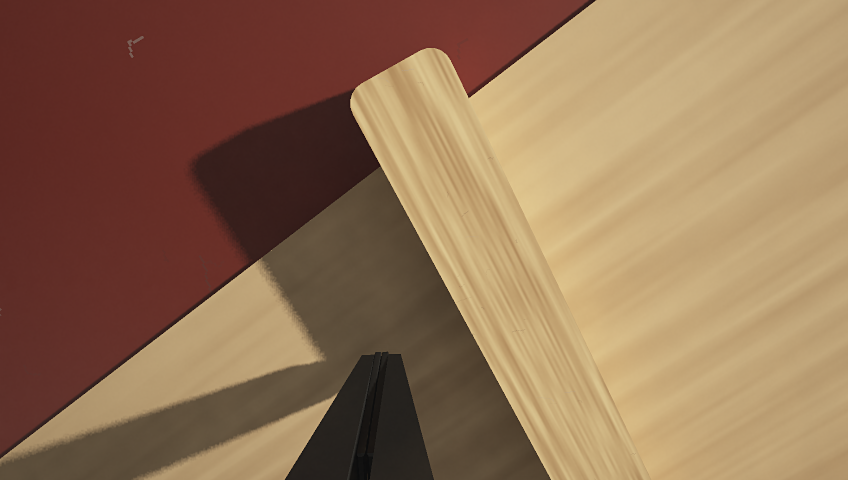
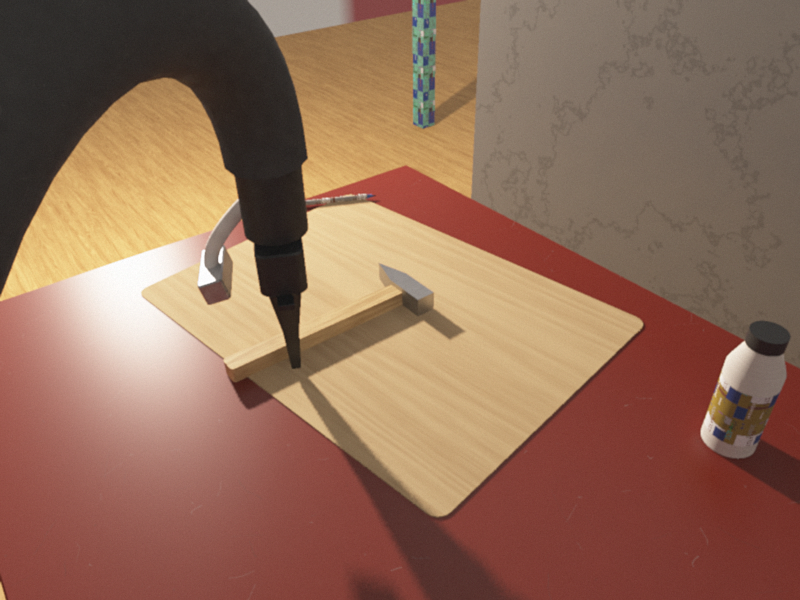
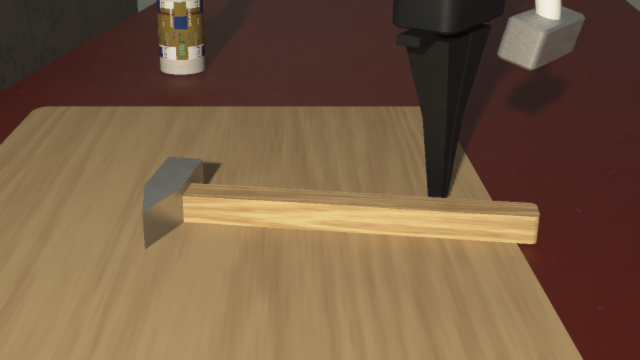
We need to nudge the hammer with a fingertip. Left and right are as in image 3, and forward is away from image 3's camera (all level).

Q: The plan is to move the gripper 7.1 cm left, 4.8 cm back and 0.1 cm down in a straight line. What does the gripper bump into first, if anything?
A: The hammer
